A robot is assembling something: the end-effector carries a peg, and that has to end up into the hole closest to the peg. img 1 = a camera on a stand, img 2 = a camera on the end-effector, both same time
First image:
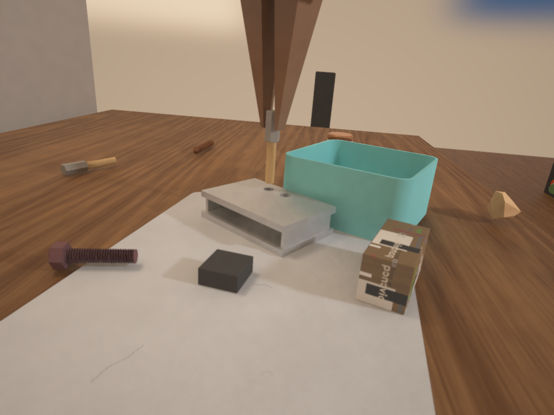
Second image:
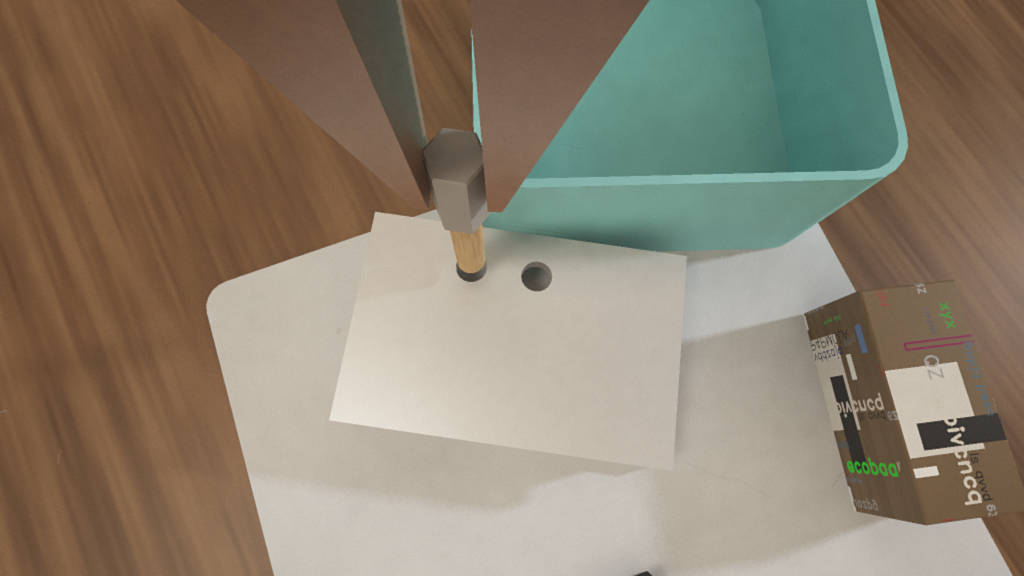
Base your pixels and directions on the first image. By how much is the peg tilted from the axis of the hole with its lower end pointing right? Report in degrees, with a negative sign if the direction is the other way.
0
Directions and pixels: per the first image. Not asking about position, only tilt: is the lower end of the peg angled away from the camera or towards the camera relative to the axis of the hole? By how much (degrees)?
0 deg
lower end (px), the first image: [269, 182]
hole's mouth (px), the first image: [268, 189]
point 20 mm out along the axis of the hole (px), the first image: [269, 168]
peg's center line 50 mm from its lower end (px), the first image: [272, 127]
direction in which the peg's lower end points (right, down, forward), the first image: [-0.07, 0.93, 0.35]
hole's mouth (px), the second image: [471, 267]
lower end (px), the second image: [471, 259]
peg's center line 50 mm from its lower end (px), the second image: [459, 187]
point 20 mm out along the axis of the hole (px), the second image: [467, 245]
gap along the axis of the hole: 6.4 mm
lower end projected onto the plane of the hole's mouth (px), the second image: [472, 266]
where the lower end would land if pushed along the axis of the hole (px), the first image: [269, 189]
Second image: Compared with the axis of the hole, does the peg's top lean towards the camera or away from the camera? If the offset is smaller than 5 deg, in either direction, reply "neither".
neither
